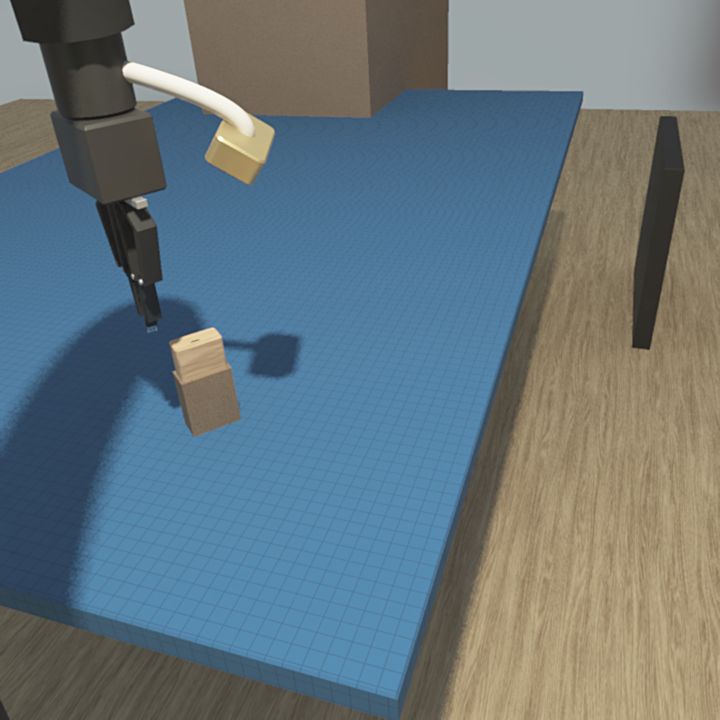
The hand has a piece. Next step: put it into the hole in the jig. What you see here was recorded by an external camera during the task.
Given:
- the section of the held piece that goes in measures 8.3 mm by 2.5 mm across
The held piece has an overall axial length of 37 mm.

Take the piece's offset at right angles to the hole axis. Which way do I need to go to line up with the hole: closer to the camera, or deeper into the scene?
Deeper into the scene.
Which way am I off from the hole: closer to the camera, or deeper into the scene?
Closer to the camera.
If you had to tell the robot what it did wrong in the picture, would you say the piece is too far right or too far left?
I'd say it's too far left.
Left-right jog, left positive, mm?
-36 mm
